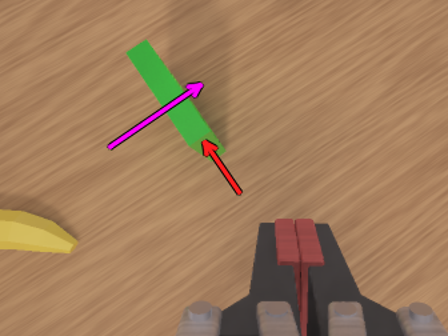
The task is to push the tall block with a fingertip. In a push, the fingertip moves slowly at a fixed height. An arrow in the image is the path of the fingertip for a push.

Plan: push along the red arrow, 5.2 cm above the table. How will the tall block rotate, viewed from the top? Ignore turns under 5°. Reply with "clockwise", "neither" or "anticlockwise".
neither
